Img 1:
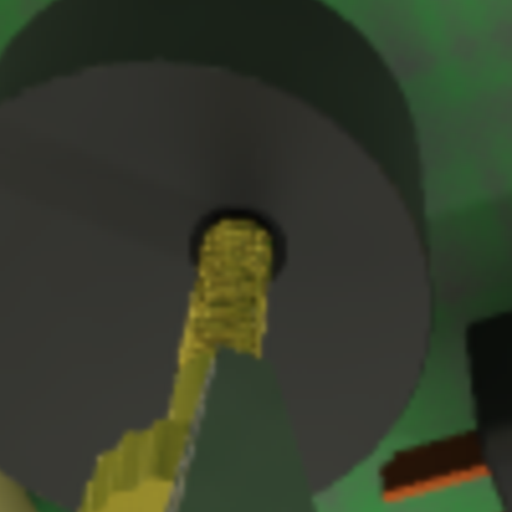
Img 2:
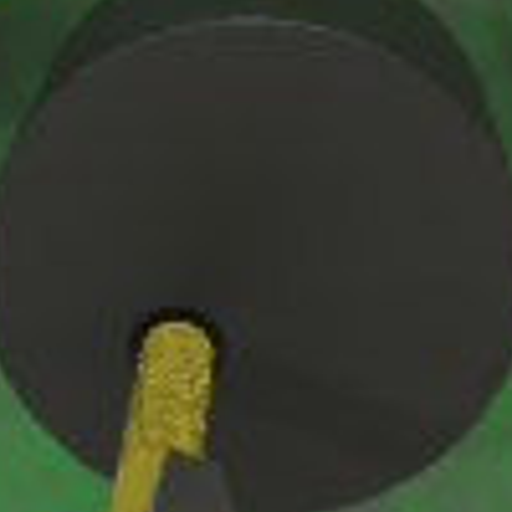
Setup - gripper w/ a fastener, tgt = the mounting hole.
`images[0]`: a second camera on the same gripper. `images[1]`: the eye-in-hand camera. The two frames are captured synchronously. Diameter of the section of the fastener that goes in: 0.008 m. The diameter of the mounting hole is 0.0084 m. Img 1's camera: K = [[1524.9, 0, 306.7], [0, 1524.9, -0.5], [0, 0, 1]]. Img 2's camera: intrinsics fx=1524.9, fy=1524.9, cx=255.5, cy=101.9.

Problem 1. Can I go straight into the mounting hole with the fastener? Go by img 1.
Yes. It's lined up and straight, so push it straight in.
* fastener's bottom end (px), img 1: [237, 249]
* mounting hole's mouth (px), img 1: [238, 248]
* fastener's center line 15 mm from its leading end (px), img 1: [226, 320]
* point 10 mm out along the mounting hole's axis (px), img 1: [231, 294]
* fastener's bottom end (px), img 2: [177, 351]
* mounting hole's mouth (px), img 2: [176, 350]
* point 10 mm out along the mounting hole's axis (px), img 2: [169, 396]
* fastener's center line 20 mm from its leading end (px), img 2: [162, 448]
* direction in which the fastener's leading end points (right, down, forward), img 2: [0.03, -0.34, 0.94]
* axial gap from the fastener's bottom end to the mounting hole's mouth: 0.2 mm
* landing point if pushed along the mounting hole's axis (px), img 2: [177, 350]
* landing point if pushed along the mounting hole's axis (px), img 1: [237, 248]
